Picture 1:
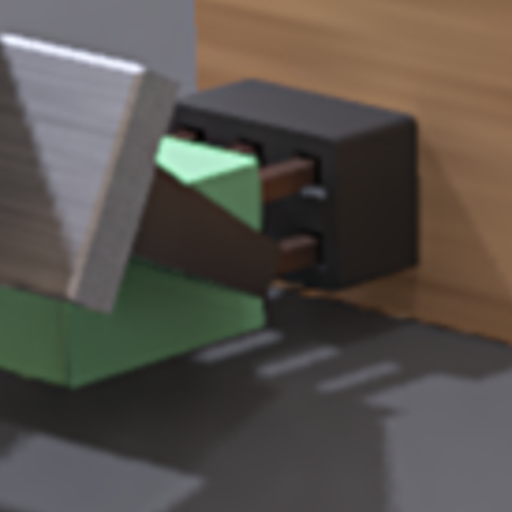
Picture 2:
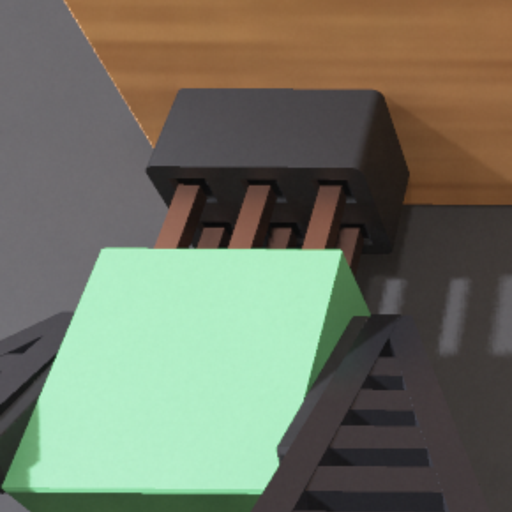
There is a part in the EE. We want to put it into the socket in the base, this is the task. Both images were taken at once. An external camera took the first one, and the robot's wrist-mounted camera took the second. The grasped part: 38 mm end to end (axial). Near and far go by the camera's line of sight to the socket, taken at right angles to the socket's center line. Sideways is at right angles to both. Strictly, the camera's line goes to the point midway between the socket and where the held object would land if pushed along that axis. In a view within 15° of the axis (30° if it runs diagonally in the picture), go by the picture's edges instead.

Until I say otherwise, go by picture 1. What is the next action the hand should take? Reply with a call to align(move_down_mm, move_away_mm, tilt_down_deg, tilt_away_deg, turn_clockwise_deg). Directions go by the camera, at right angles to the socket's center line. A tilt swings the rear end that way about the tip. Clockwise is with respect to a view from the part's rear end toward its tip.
align(0.0, 0.0, 0, 0, 0)
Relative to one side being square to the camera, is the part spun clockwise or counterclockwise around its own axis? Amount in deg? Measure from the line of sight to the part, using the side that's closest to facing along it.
22° clockwise
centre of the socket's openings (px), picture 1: (249, 196)
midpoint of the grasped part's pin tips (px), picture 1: (248, 197)
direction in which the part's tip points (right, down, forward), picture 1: [0.58, -0.25, 0.78]
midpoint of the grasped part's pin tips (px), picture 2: (274, 213)
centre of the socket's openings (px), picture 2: (274, 212)
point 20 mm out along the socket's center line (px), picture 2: (227, 361)
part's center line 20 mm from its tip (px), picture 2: (227, 363)
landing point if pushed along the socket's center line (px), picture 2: (274, 212)
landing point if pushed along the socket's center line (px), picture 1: (249, 197)
